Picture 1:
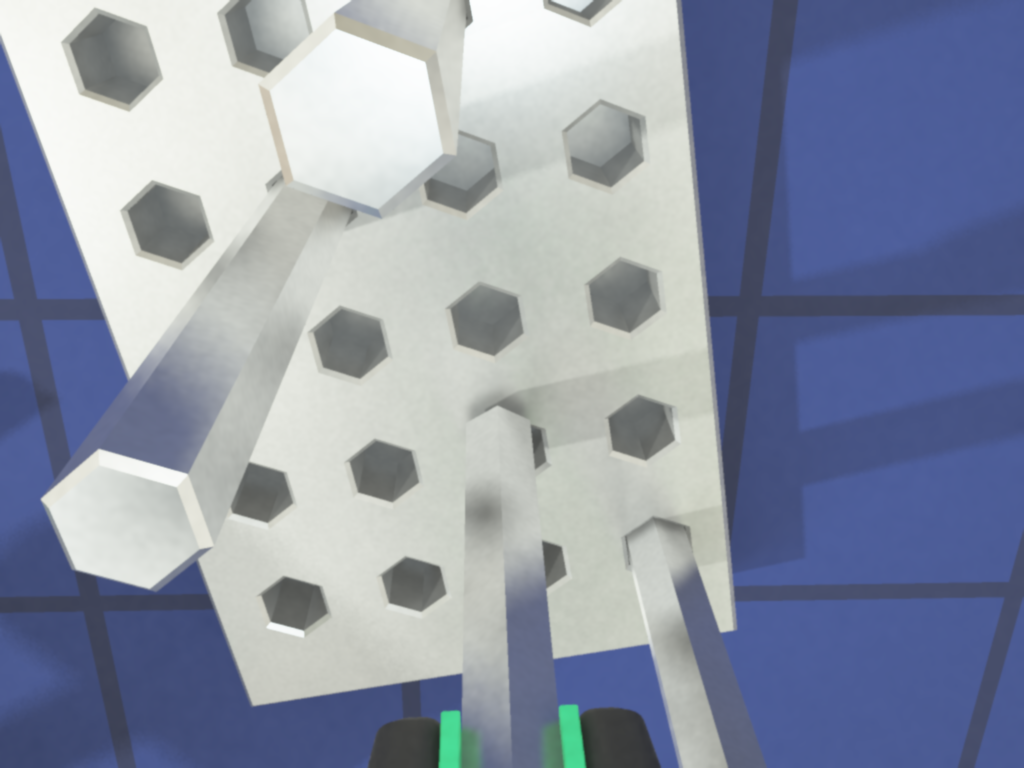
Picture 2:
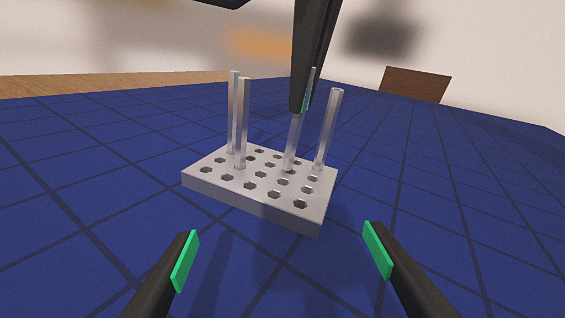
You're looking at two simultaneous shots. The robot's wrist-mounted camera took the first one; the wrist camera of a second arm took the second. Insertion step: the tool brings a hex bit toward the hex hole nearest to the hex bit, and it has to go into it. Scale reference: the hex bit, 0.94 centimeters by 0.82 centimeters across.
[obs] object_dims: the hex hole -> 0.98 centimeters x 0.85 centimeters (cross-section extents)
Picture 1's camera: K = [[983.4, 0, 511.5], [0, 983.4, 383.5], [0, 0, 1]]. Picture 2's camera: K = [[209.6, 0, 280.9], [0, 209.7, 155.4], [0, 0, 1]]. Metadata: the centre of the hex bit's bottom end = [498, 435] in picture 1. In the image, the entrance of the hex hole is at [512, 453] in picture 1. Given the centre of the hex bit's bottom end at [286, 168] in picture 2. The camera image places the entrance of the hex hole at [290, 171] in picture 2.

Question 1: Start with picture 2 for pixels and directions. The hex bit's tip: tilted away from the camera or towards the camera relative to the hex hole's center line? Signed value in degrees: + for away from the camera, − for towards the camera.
+1

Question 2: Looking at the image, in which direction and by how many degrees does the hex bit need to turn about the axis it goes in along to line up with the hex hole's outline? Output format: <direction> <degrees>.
counterclockwise 8

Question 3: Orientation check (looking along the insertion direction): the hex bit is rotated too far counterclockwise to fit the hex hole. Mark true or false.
False

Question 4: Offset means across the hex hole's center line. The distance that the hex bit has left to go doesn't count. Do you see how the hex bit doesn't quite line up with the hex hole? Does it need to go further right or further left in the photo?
It needs to go further right.

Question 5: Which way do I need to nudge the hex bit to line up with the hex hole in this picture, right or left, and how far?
Right, 4.2 mm

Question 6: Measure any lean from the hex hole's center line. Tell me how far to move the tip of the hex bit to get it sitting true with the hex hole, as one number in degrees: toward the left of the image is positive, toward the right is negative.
-3°

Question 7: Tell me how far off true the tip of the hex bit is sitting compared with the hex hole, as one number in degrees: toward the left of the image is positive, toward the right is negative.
3°
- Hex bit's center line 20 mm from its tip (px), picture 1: [502, 528]
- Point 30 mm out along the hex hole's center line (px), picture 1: [523, 593]
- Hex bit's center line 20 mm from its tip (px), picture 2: [290, 147]
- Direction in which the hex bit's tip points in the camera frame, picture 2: [-0.18, 0.86, 0.49]
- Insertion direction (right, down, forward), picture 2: [-0.14, 0.87, 0.46]
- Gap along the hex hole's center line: 1.8 mm
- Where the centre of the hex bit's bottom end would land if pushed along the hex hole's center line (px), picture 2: [285, 170]
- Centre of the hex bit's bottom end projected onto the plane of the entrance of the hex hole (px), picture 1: [498, 428]
